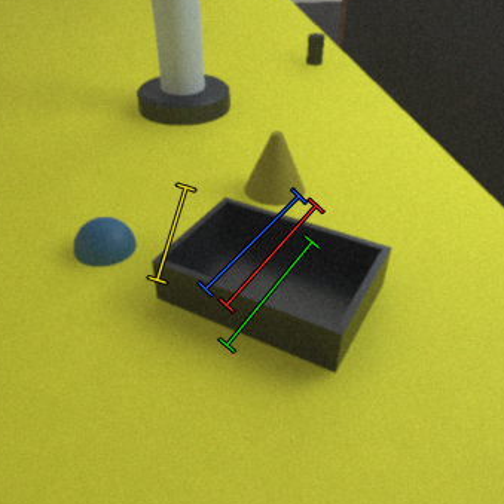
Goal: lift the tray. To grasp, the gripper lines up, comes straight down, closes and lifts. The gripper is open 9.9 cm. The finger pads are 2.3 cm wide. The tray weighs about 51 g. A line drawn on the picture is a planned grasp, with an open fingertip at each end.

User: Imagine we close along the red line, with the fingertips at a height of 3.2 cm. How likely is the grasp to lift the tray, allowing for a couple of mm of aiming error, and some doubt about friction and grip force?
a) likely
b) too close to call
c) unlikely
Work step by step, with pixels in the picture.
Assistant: Open fingertips: [226, 305] and [315, 205]
Way in: clear.
Between the pads: nothing. They close 0.6 cm short of it.
Answer: c
